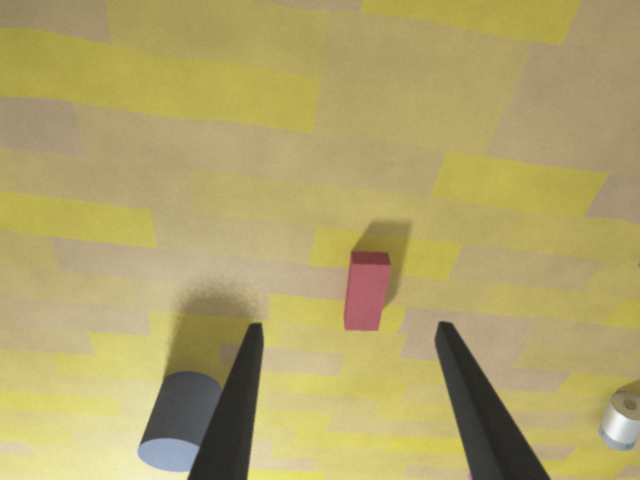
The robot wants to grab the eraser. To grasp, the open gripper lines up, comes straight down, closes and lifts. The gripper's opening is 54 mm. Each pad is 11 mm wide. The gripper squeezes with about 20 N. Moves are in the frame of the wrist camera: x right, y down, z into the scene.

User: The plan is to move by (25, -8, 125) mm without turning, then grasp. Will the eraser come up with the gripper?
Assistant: Yes

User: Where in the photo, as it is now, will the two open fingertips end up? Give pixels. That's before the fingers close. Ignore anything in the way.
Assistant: (331, 272) and (416, 272)

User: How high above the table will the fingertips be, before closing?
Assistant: 4 mm

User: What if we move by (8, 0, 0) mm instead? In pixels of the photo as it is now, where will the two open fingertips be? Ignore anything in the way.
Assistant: (288, 332) and (461, 330)

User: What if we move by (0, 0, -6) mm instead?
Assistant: (260, 336) and (442, 335)

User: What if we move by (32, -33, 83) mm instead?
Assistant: (346, 230) and (449, 230)
